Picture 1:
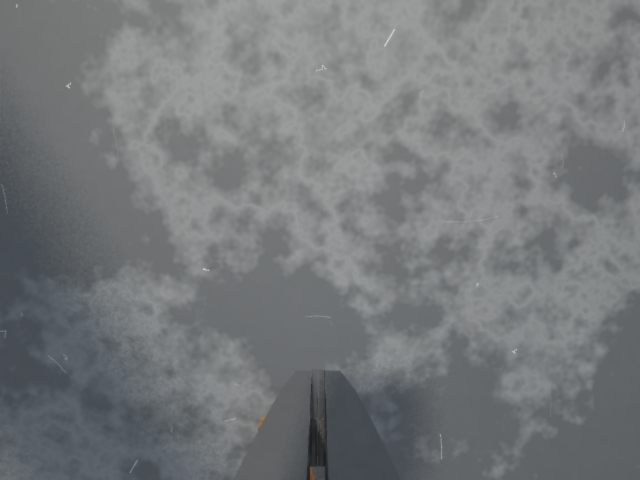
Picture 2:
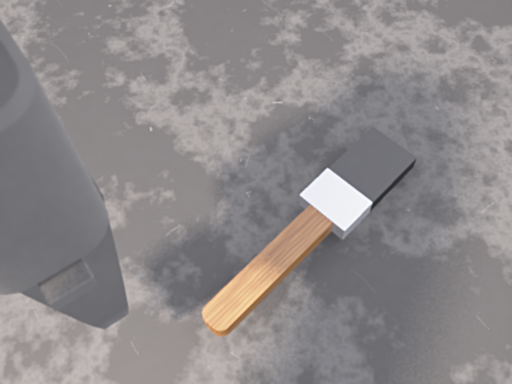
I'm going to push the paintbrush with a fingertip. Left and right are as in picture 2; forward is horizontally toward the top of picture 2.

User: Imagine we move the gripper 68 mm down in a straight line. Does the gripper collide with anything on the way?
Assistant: Yes.
